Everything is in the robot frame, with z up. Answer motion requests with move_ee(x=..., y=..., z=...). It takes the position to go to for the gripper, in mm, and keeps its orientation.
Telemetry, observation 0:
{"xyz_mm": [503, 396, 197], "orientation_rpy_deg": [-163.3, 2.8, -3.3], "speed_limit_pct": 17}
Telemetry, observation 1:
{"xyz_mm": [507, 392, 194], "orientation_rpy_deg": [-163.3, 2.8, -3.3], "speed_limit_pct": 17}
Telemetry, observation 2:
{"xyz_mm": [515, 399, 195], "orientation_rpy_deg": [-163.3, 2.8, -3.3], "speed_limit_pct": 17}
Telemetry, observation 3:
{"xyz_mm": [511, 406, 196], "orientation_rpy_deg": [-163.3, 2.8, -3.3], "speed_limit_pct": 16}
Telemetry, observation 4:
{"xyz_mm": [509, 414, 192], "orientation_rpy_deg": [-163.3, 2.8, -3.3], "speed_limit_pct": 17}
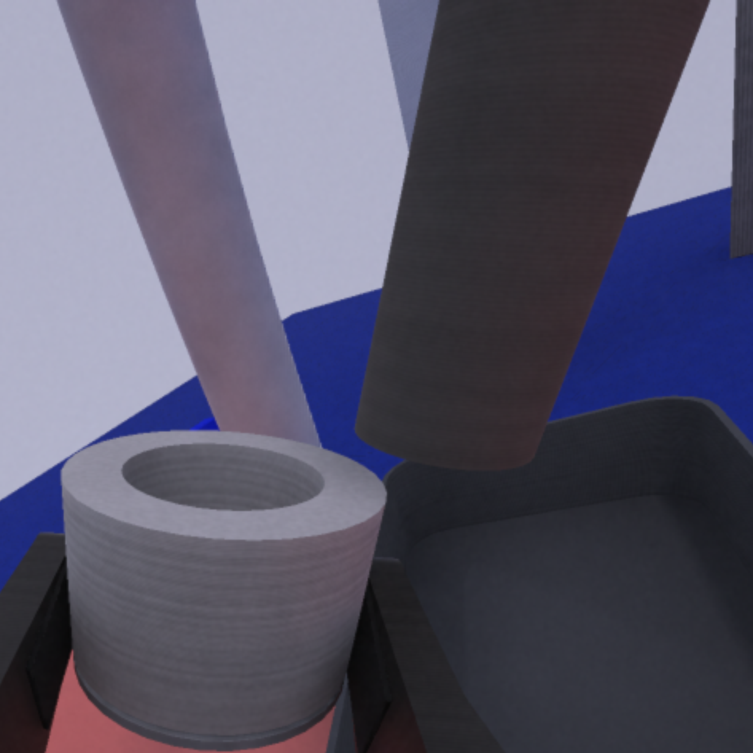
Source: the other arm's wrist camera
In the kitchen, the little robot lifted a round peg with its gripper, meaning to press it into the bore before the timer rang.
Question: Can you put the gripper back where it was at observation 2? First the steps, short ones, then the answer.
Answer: Now at [509, 414, 192]
Move by [6, -15, 3]
x: 509 + 6 = 515
y: 414 - 15 = 399
z: 192 + 3 = 195
=> move_ee(x=515, y=399, z=195)
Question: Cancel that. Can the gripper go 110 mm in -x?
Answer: move_ee(x=399, y=414, z=192)
